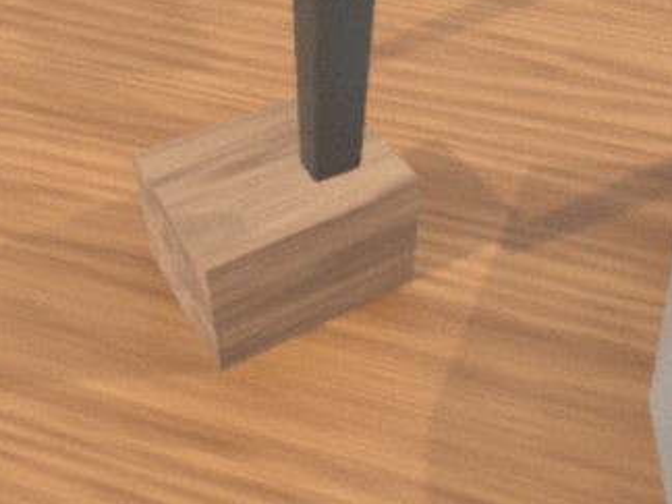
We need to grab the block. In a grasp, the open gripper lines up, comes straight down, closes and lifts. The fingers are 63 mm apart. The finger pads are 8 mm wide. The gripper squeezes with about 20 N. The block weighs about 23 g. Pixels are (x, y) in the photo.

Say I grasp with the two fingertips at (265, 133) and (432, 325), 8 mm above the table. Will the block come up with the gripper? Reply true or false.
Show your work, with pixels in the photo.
Way in: clear.
The fingers overlap it by 19 mm from their tips.
Width at the pads: 32 mm
Once gripped, the pads press on it head-on.
Weight: about 23 g
Center of mass: (278, 219), 13 mm horizontally from the middle of where it's gripped
The pads can hold that.
Answer: true
